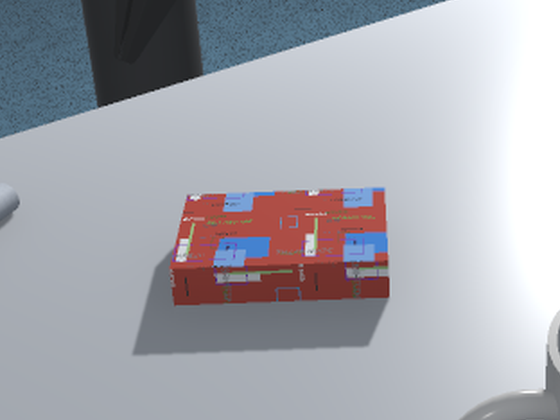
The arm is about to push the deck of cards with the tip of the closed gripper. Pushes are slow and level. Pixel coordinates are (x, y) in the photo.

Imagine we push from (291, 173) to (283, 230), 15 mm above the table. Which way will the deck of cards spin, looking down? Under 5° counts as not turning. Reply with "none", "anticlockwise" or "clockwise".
none

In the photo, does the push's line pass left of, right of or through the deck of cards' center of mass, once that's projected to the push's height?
Through it
